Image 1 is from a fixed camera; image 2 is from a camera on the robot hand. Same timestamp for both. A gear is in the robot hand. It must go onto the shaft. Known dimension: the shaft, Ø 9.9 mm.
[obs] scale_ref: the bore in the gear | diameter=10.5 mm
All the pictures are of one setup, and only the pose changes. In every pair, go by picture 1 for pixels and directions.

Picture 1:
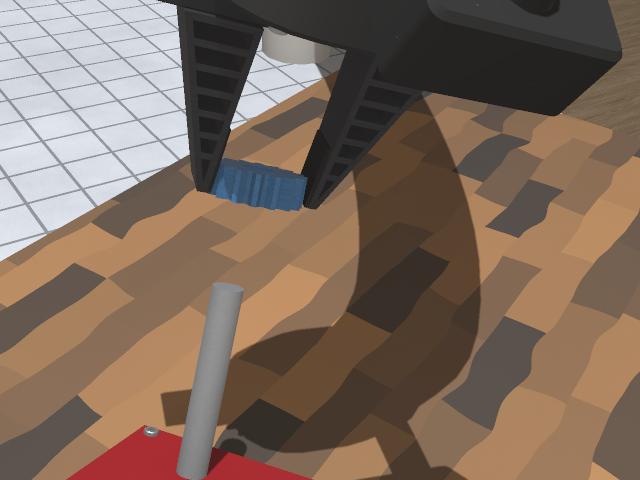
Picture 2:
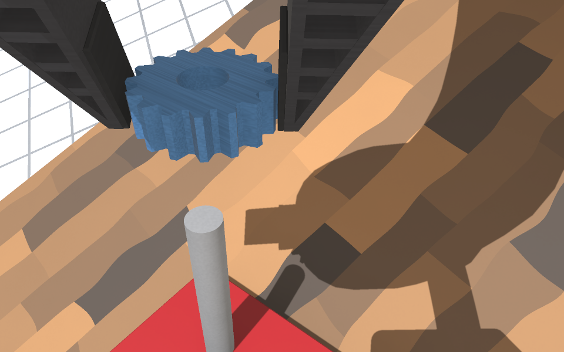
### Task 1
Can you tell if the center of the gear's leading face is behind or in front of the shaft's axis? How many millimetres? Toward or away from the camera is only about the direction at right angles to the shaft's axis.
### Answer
Behind, 3 mm
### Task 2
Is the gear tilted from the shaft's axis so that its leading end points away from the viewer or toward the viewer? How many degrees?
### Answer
Away, 1 deg
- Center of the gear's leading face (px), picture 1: x=253, y=199
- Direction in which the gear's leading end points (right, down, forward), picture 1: [-0.20, 0.96, 0.18]
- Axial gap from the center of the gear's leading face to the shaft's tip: 28 mm

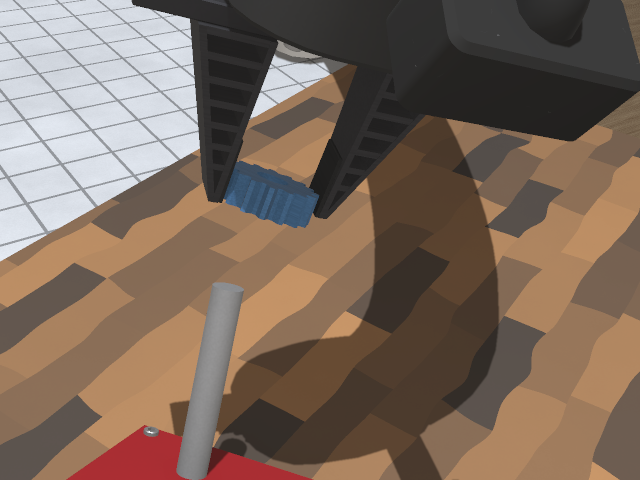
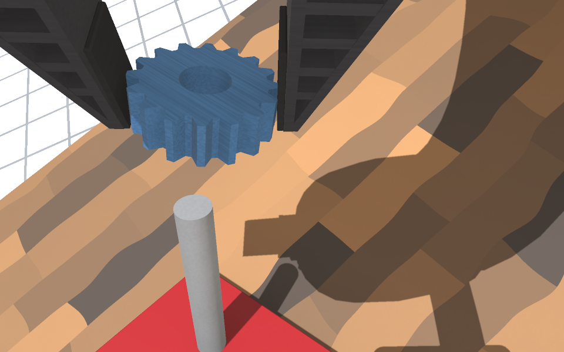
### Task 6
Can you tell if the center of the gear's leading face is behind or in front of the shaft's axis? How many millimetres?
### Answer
Behind, 1 mm
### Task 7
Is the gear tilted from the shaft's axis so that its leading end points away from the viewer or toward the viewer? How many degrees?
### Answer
Away, 4 deg
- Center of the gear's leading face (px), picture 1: x=261, y=207
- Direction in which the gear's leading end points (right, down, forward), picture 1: [-0.36, 0.91, 0.22]
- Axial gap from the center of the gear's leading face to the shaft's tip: 26 mm

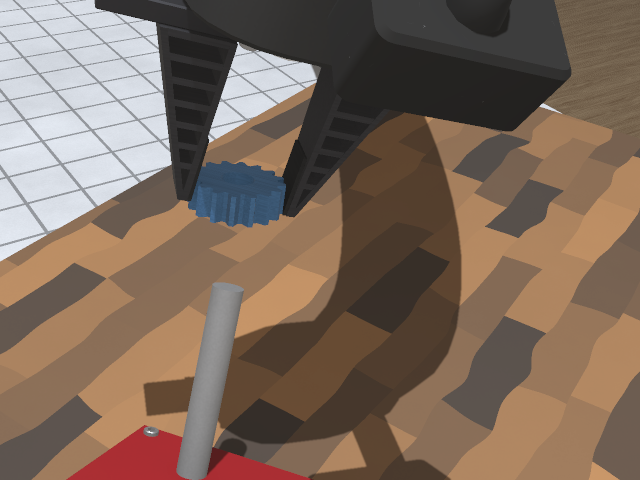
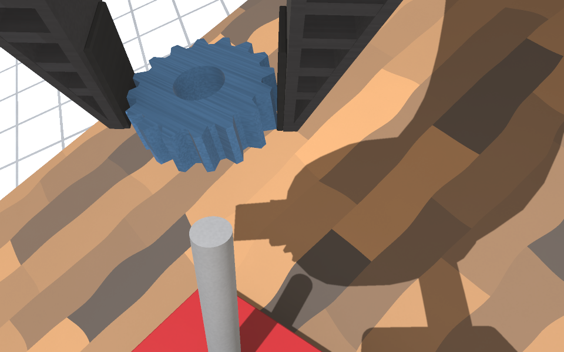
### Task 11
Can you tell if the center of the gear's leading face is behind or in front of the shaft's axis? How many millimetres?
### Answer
Behind, 11 mm
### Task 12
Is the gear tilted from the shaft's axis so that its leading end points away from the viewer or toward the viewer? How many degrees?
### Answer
Away, 15 deg
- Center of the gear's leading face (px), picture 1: x=235, y=207
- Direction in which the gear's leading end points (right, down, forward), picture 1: [-0.15, 0.90, 0.42]
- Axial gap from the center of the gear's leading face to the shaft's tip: 23 mm

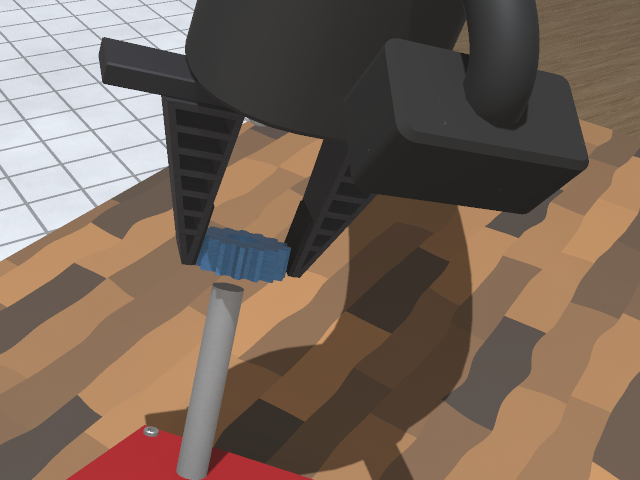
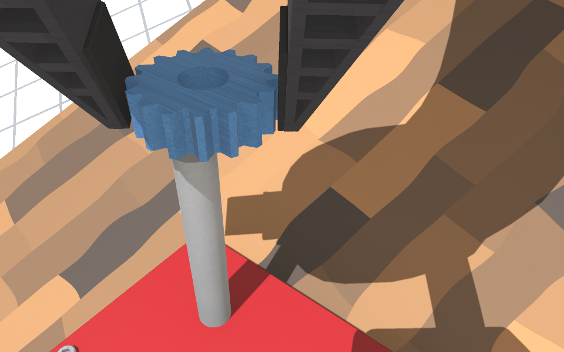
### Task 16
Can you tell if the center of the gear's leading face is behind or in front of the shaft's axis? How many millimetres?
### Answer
Behind, 4 mm
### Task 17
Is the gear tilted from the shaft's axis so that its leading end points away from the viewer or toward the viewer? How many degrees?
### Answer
0 deg
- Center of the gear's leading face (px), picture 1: x=237, y=268
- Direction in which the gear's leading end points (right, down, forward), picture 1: [-0.21, 0.96, 0.16]
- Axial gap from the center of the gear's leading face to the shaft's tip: 5 mm

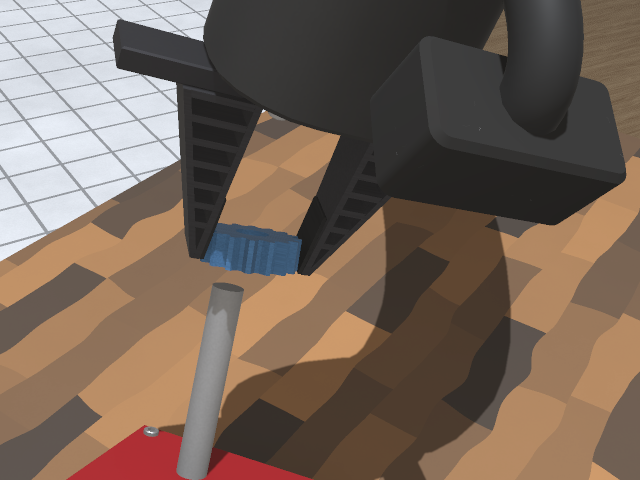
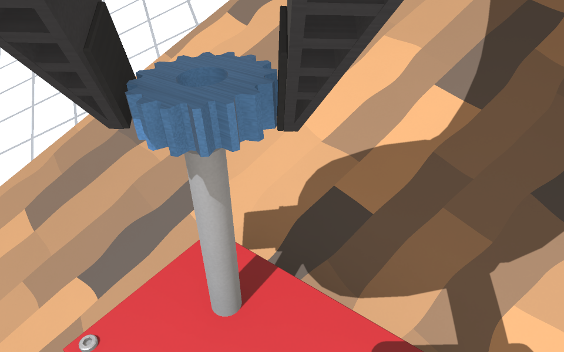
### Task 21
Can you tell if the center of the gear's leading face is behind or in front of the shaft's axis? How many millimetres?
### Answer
In front, 4 mm
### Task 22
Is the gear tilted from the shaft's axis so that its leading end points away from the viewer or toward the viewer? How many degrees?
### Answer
Toward, 1 deg
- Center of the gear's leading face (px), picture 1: x=247, y=264
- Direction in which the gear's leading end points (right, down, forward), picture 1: [-0.16, 0.98, 0.14]
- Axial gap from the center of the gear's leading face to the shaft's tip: 9 mm
